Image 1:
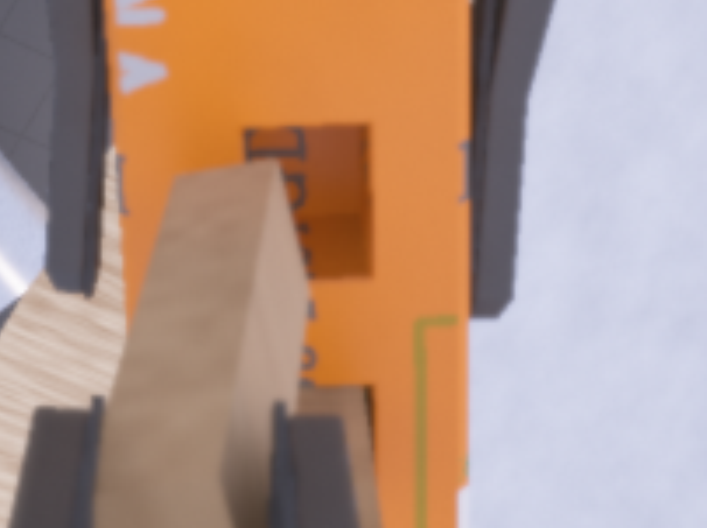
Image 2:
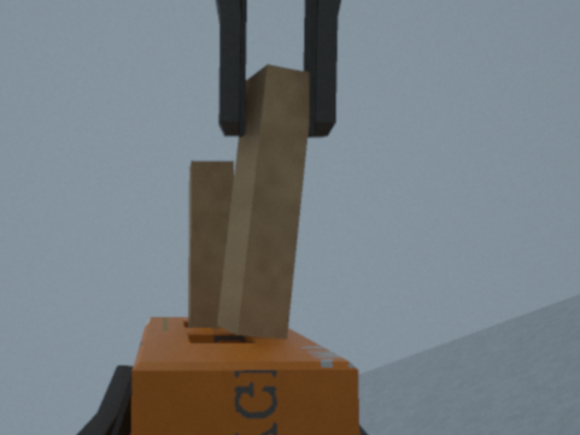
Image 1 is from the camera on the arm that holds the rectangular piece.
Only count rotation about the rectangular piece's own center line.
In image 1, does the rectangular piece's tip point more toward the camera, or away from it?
Away
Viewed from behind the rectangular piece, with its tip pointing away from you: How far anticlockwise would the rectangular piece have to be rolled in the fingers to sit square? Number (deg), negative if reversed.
-15
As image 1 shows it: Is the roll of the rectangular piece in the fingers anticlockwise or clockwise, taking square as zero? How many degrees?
Anticlockwise, 15°
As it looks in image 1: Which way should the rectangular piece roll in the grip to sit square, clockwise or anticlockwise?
Clockwise
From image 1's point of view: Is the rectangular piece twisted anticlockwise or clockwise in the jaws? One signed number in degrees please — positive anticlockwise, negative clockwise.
15
